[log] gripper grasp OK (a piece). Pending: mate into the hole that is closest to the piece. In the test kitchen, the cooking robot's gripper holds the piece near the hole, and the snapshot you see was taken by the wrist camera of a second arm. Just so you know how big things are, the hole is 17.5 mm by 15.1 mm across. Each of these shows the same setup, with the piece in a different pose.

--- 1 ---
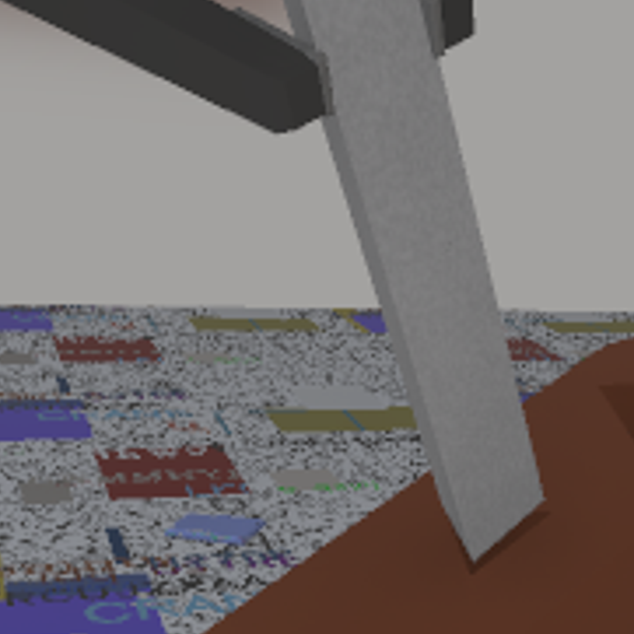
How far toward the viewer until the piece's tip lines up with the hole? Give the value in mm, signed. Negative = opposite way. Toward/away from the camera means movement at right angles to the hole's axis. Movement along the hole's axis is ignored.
0.0

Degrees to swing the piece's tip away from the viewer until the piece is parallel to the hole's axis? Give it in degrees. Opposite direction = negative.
-3

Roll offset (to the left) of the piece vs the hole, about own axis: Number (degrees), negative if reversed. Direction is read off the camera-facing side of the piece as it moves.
-4

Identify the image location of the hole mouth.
(490, 533)

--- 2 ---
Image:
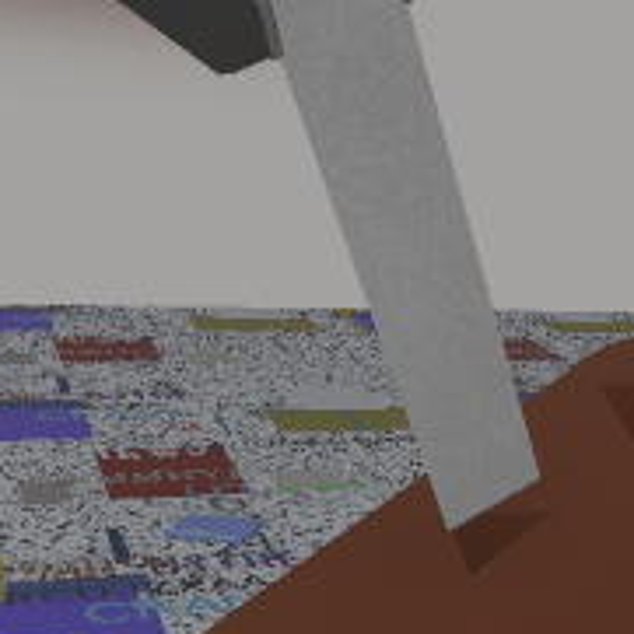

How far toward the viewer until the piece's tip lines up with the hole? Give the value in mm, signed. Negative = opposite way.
-0.3

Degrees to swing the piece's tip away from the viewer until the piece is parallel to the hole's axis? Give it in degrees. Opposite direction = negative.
0

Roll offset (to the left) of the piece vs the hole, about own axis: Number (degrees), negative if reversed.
11

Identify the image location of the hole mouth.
(490, 533)

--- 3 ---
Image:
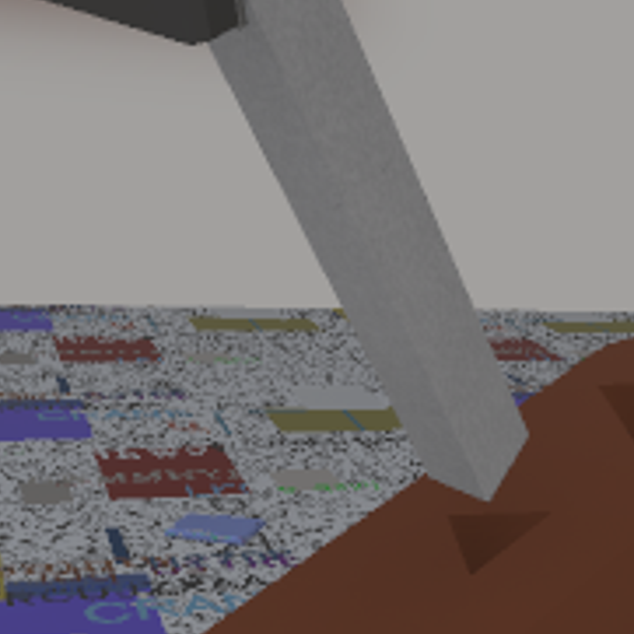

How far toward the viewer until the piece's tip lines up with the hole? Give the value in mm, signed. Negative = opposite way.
0.2

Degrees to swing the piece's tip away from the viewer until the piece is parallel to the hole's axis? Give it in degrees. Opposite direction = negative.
3

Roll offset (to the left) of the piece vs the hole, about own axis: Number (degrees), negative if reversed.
-24

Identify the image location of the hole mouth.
(490, 533)

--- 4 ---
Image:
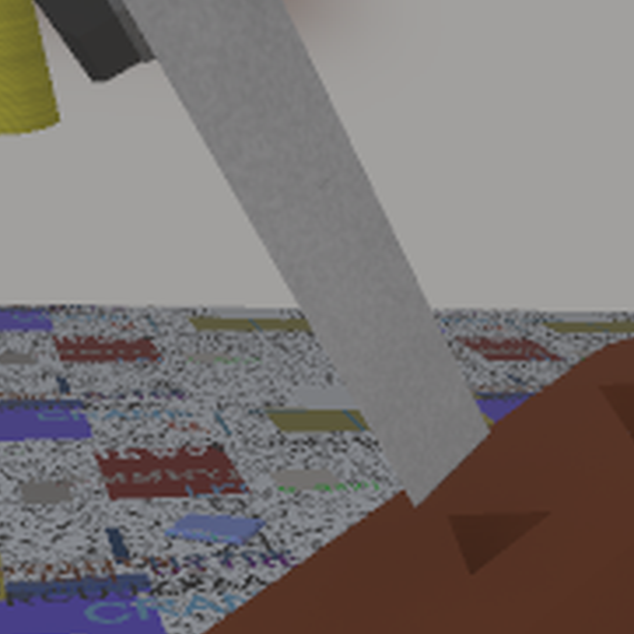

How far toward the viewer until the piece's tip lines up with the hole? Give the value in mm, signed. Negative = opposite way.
2.1

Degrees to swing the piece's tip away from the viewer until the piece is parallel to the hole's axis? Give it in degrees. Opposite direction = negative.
-6

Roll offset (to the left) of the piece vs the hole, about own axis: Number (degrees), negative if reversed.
0

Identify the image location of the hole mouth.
(490, 533)

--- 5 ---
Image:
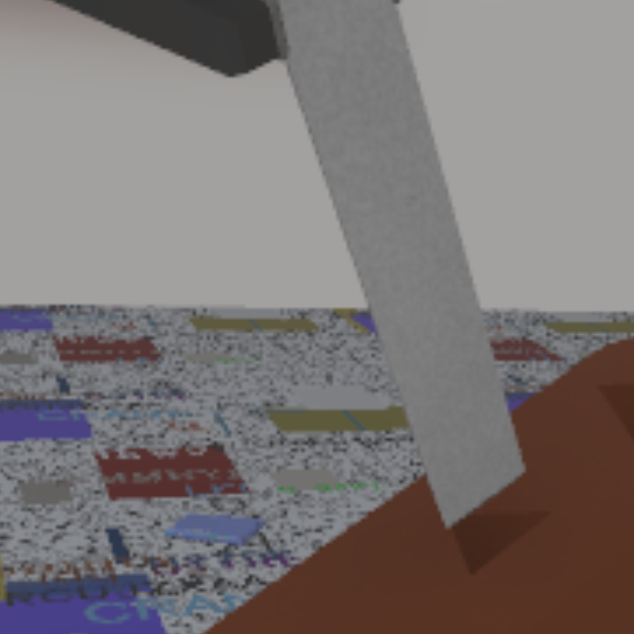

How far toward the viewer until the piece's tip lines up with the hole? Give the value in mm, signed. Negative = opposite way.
2.4

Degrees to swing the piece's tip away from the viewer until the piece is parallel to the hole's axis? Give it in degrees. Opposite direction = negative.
1

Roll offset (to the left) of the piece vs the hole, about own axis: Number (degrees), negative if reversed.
0

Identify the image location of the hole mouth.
(490, 533)

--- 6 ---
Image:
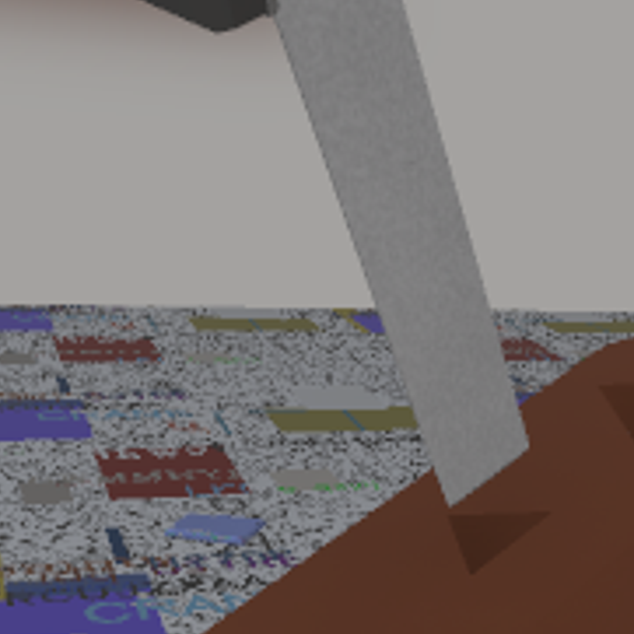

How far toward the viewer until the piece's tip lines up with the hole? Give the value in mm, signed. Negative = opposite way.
0.0

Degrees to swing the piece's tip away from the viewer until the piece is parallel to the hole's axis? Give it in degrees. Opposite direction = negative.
0

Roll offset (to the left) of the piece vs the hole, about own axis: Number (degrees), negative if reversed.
0

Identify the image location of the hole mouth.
(490, 533)

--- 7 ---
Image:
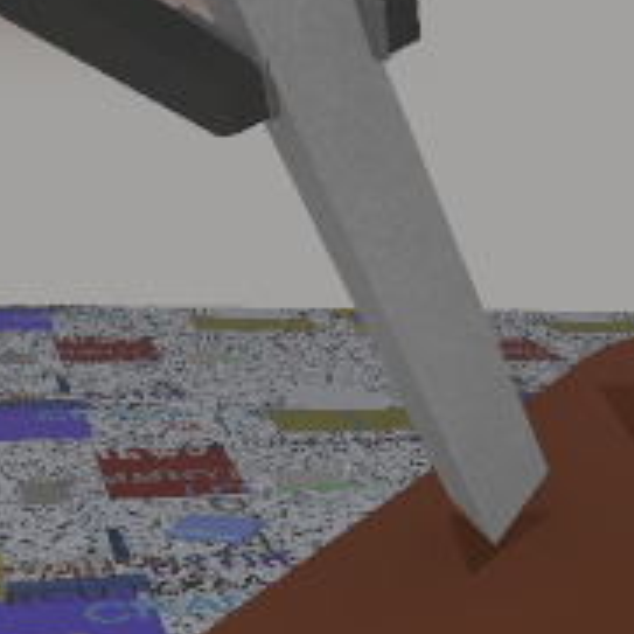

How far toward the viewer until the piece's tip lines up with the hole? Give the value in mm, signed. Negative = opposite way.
1.7

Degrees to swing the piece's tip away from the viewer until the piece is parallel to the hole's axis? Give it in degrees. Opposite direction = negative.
-4

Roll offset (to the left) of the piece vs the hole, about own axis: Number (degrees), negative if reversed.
-13

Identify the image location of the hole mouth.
(490, 533)

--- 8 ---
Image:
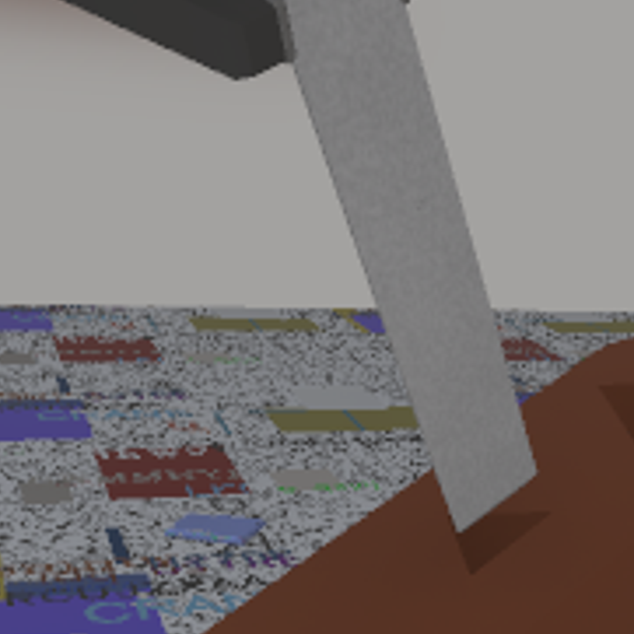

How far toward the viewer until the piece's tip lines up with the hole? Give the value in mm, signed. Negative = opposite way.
0.0

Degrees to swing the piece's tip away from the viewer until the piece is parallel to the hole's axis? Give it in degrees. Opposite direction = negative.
0

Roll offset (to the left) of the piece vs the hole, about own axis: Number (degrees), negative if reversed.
0

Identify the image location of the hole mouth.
(490, 533)
